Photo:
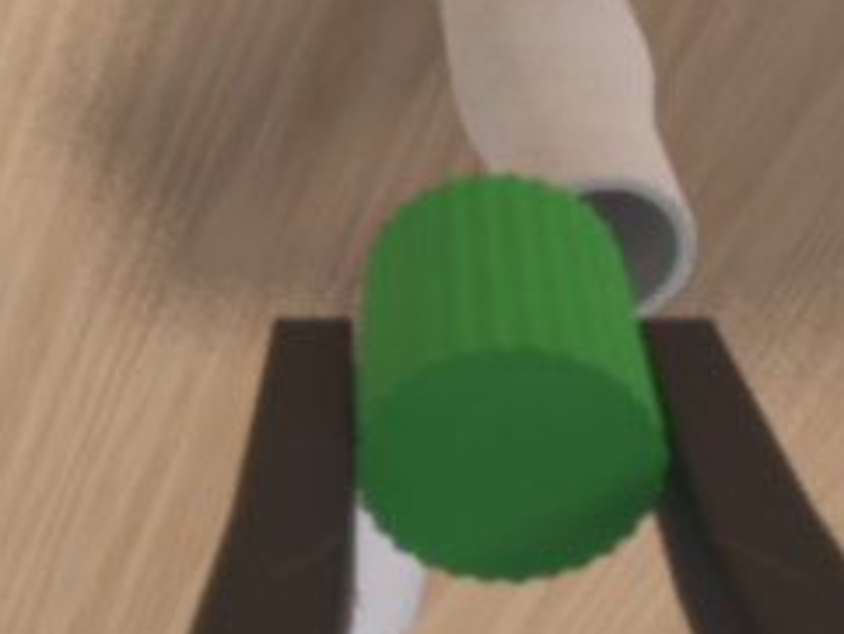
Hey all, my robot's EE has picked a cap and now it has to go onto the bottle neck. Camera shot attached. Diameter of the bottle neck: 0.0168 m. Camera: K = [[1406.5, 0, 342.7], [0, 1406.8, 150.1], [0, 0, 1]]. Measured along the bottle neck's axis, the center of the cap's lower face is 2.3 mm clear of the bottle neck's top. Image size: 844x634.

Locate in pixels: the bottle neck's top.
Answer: (602, 254)
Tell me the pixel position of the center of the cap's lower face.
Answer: (491, 284)
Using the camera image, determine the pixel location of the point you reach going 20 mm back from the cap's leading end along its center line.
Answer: (504, 433)
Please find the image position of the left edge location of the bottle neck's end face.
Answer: (510, 273)
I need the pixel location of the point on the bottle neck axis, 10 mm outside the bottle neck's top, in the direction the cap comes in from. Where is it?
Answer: (621, 320)
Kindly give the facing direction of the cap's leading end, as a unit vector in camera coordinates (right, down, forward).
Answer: [0.04, -0.49, 0.87]
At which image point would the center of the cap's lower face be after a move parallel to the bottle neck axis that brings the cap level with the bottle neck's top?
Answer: (488, 269)
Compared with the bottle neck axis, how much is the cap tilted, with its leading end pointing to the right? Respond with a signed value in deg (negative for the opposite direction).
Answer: 2
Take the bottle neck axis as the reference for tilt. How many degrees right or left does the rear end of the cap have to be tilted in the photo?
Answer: 2° right.
